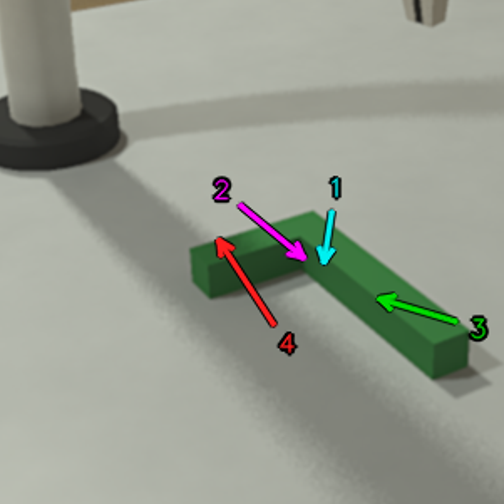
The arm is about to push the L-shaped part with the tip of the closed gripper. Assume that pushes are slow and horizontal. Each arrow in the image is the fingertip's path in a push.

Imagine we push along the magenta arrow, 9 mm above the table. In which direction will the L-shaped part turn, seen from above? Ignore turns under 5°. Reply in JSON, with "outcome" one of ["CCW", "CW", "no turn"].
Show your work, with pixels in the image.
The push goes from (240, 205) to (303, 257).
In the image, it goes mostly right.
The center of mass is at (331, 279).
The push's line passes through the center of mass.
Pushing right, through the center of mass, slides it with almost no turn.
Answer: {"outcome": "no turn"}
